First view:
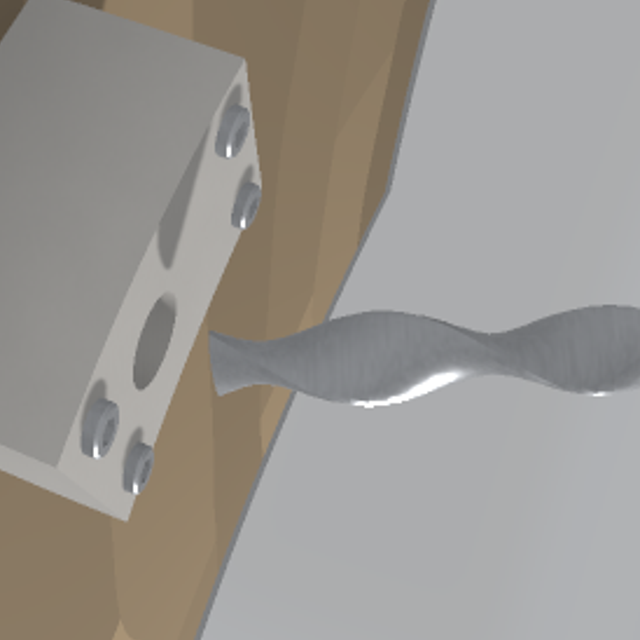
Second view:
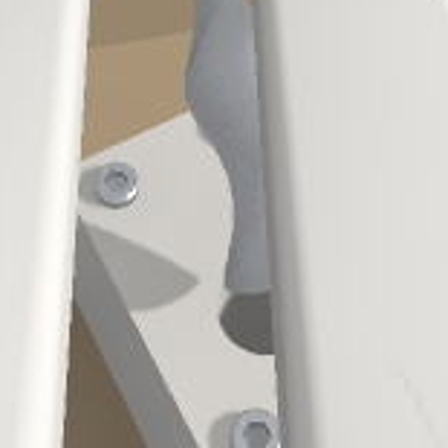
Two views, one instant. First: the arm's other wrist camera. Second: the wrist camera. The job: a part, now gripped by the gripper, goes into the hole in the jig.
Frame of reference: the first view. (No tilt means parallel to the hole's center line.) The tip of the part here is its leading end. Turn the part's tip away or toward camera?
away
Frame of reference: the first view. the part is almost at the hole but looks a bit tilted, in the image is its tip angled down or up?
its tip is angled down.
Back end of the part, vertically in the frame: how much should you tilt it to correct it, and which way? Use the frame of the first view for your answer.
21°, down
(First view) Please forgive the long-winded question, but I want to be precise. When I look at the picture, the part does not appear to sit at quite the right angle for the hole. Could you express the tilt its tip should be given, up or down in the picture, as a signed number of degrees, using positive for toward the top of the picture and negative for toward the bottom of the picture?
+21°
